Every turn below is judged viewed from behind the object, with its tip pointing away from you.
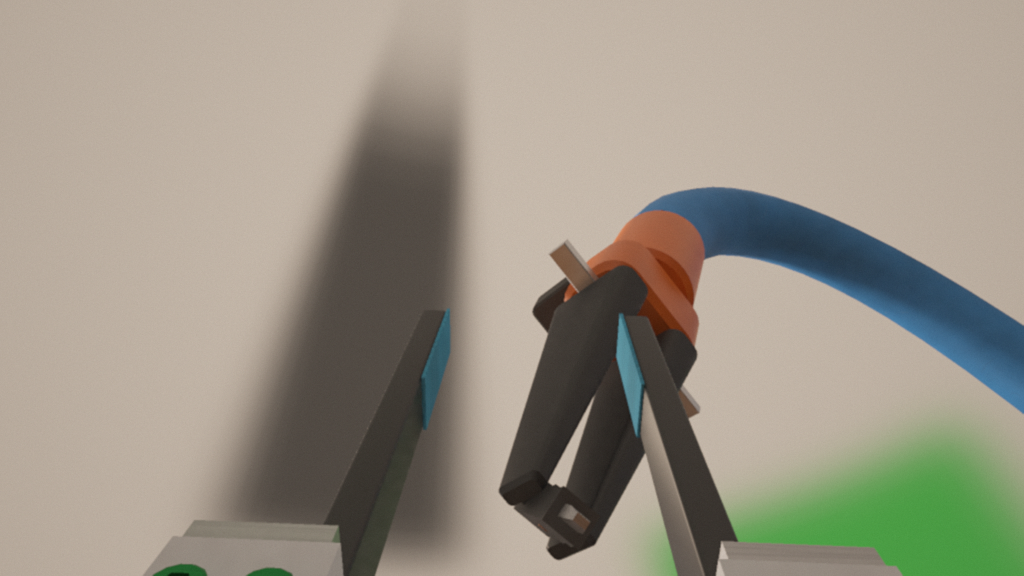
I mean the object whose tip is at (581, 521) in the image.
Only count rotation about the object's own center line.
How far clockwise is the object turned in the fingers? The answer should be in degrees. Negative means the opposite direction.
10
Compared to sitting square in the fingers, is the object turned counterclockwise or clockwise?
clockwise
